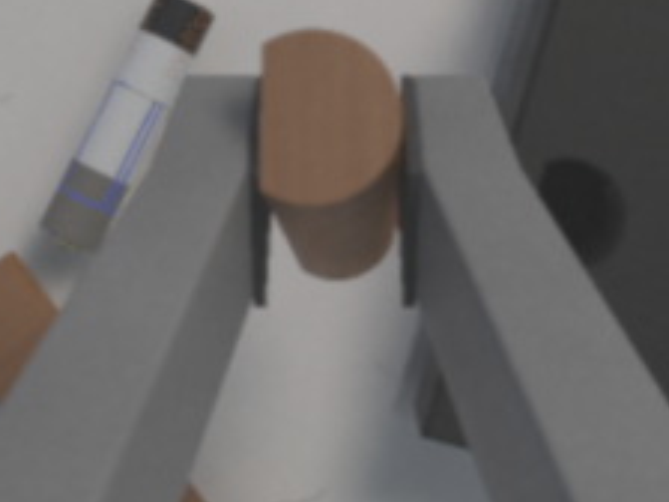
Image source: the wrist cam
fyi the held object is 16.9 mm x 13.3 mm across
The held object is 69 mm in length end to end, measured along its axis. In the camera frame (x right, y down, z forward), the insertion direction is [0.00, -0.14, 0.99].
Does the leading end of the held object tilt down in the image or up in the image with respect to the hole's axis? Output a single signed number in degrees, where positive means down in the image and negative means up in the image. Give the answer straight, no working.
17.5

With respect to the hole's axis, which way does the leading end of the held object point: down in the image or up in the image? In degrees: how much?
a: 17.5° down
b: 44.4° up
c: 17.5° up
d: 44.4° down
a

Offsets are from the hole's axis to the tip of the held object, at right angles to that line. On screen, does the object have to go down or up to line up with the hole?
Down

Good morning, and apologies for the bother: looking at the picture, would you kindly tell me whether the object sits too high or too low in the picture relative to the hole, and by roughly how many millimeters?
Too high, by 1.8 mm

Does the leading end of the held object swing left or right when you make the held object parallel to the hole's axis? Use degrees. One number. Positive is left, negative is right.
2.0

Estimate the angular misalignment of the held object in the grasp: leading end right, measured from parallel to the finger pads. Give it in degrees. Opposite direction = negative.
2.0

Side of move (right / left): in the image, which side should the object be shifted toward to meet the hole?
Right

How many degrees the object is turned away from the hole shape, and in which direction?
15.7° counterclockwise

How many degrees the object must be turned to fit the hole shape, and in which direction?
15.7° clockwise
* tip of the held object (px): (336, 221)
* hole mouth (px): (564, 218)

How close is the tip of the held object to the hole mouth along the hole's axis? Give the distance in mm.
Can't tell exactly from nearly end-on: probably 4 to 28 mm. A look from the side would settle it.
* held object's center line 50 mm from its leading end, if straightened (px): (337, 296)
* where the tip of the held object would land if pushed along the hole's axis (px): (336, 206)
